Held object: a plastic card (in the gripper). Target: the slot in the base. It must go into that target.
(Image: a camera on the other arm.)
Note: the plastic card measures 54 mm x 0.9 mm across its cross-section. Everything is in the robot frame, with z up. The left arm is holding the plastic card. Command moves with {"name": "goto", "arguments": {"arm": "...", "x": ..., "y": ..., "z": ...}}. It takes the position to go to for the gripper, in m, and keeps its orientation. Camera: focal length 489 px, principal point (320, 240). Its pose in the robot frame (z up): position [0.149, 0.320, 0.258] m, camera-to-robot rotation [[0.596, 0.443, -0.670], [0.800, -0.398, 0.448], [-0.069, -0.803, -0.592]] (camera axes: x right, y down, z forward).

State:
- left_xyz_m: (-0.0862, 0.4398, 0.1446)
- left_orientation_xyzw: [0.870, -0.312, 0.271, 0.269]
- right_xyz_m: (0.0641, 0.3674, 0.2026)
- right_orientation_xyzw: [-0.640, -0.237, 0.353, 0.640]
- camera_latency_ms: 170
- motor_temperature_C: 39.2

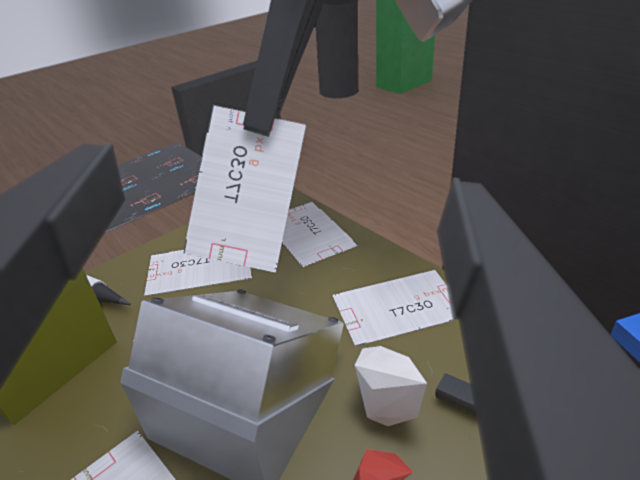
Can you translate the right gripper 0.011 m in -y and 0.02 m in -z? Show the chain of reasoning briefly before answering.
Now at (0.0641, 0.3674, 0.2026)
Move by (0.0000, -0.0110, -0.0200)
x: 0.0641 + 0.0000 = 0.0641
y: 0.3674 - 0.0110 = 0.3564
z: 0.2026 - 0.0200 = 0.1826
Answer: {"name": "goto", "arguments": {"arm": "right", "x": 0.0641, "y": 0.3564, "z": 0.1826}}
